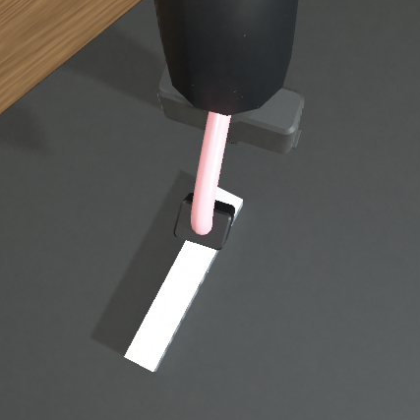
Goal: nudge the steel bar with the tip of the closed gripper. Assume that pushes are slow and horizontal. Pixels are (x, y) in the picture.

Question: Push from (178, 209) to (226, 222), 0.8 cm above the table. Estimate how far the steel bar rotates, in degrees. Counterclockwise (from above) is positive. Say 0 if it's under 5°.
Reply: -17
